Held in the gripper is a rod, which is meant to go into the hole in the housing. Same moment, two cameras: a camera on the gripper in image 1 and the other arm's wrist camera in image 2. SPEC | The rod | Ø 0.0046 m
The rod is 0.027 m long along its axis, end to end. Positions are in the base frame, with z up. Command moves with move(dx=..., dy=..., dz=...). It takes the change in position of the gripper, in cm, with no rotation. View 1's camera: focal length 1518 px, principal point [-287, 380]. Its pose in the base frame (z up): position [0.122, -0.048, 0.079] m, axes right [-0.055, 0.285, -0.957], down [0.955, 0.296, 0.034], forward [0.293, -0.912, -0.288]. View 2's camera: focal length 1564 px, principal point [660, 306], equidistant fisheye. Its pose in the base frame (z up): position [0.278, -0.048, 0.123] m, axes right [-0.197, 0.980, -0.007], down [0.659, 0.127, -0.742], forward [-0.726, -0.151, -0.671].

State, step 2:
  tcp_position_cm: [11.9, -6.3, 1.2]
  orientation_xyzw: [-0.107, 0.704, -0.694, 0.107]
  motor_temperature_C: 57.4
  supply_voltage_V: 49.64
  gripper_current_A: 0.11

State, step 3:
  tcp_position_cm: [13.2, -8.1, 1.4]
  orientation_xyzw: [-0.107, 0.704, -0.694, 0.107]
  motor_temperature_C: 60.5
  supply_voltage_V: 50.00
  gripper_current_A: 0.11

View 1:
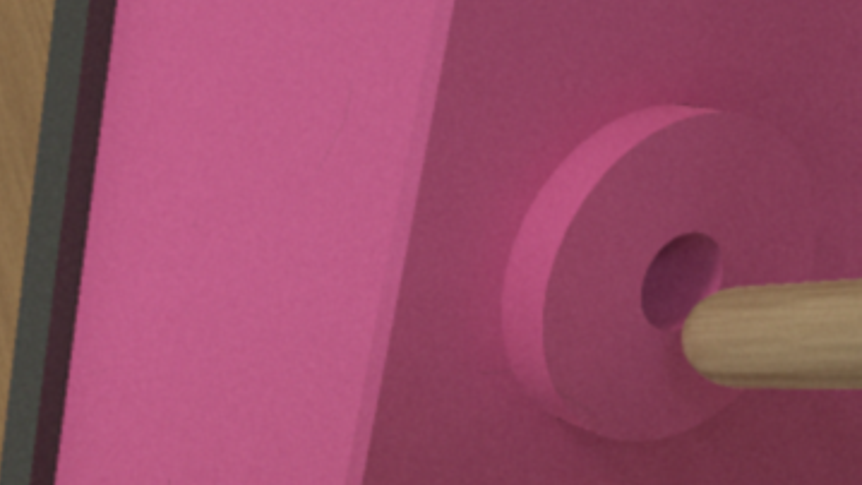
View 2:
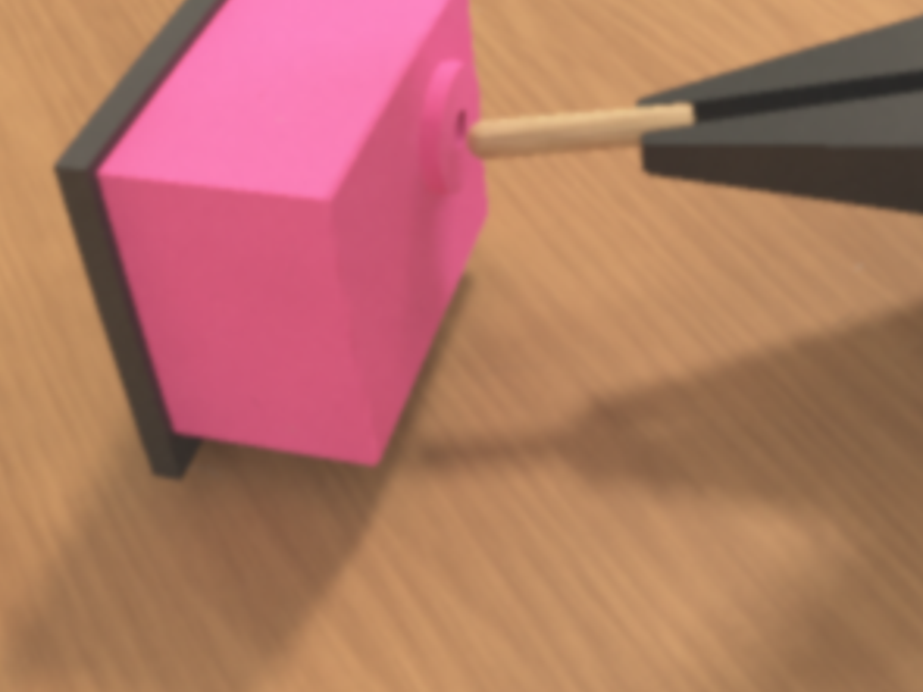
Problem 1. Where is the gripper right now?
[13.2, -8.1, 1.4]

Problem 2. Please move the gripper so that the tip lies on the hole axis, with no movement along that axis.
move(dx=-0.2, dy=0.0, dz=0.0)

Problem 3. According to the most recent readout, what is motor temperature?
60.5 C
